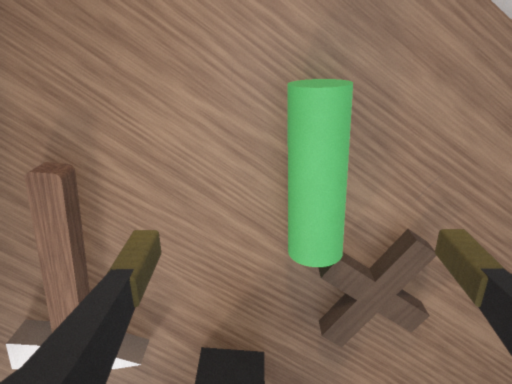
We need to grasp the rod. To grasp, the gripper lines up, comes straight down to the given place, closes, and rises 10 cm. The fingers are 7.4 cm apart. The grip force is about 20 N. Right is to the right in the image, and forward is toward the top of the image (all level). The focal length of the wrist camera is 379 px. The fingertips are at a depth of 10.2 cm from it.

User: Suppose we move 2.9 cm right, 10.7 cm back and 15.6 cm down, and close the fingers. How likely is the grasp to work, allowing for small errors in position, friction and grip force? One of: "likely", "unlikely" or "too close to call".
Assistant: too close to call
